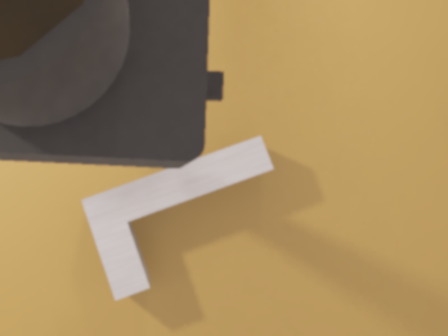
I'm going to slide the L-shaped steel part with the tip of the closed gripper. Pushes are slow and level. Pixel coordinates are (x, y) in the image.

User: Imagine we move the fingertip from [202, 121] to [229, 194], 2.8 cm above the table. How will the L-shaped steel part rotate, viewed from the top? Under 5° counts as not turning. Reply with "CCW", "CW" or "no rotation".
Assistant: CW
